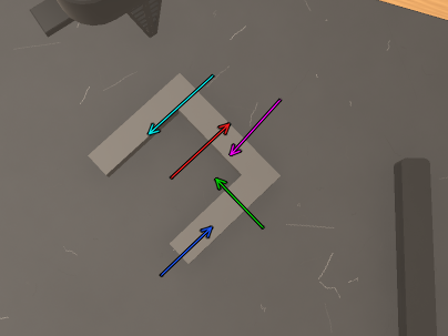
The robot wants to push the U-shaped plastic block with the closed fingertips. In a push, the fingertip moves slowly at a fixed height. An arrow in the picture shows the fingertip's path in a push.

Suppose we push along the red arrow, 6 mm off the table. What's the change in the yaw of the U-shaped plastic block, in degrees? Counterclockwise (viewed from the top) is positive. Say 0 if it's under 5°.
0
